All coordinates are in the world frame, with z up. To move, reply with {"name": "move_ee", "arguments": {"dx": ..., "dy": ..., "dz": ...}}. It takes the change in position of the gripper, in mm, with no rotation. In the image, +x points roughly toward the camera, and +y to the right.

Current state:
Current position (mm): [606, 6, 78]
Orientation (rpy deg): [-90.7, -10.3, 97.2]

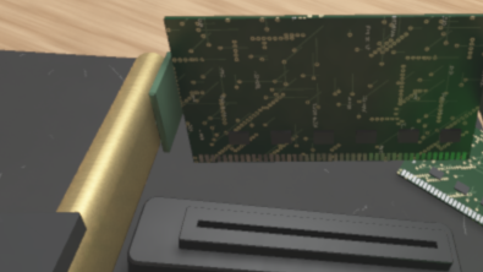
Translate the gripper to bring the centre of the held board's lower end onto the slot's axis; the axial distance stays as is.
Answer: {"name": "move_ee", "arguments": {"dx": -2, "dy": 3, "dz": 0}}
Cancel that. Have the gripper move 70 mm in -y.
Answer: {"name": "move_ee", "arguments": {"dx": 0, "dy": -70, "dz": 0}}
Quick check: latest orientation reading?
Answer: [-90.7, -10.3, 97.2]
